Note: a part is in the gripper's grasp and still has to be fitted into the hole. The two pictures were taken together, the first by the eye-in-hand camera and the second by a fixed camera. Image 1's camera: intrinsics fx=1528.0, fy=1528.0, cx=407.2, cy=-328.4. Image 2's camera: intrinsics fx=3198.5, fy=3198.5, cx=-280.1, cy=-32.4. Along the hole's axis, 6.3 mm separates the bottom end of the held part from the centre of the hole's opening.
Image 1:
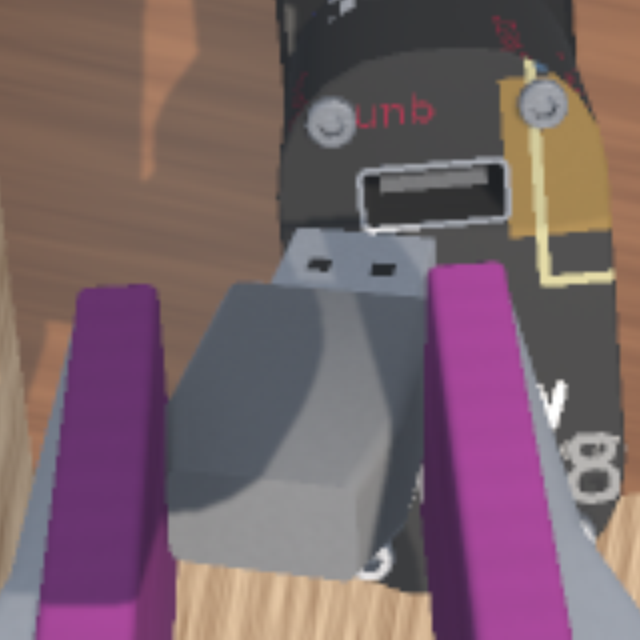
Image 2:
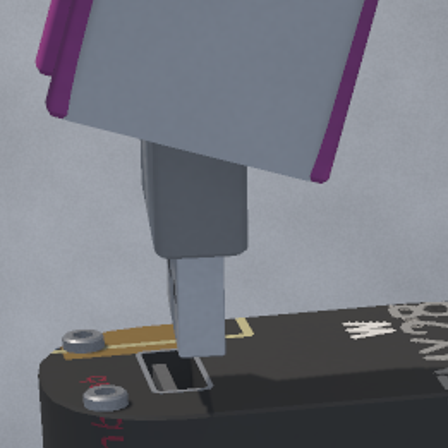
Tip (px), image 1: (366, 255)
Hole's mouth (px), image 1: (434, 194)
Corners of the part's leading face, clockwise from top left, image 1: (296, 225), (435, 236), (436, 285), (298, 274)
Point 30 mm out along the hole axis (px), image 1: (456, 401)
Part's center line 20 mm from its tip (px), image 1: (308, 402)
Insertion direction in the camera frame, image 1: [-0.03, -0.14, 0.99]
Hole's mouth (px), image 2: (173, 370)
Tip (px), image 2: (196, 327)
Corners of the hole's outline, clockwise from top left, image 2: (140, 353), (189, 349), (208, 387), (157, 392)
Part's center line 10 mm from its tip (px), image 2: (194, 237)
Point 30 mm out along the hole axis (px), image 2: (154, 80)
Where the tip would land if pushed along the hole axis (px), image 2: (200, 388)
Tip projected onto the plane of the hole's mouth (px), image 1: (365, 218)
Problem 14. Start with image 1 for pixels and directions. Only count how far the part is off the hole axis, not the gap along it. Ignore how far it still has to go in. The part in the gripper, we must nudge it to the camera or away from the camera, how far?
To the camera, 1.8 mm.
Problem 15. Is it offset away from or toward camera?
Away
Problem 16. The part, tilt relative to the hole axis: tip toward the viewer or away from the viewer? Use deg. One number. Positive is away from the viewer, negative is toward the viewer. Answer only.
-0.7
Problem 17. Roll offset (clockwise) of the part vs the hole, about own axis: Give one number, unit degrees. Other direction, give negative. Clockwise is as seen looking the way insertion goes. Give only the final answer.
+3.4
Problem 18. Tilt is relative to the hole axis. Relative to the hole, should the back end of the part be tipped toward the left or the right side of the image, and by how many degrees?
Toward the right side, 12.4 degrees
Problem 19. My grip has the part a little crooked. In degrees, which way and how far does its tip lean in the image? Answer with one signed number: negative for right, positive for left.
-12.4°
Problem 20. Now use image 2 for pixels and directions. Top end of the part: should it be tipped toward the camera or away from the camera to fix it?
away
